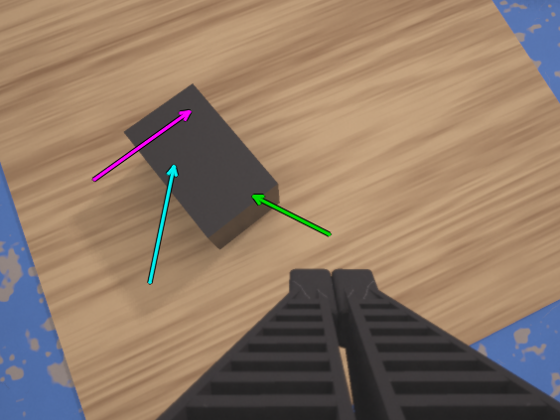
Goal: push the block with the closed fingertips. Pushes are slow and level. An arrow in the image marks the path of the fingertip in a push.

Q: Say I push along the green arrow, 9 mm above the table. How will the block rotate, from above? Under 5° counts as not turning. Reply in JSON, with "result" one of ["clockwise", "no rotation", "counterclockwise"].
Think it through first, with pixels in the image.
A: The push goes from [329, 234] to [254, 196].
In the image, it goes mostly left.
The center of mass is at [206, 169]. Projected to the push's height, it's at [209, 174].
The push's line passes through the center of mass.
Pushing left, through the center of mass, slides it with almost no turn.
Answer: {"result": "no rotation"}
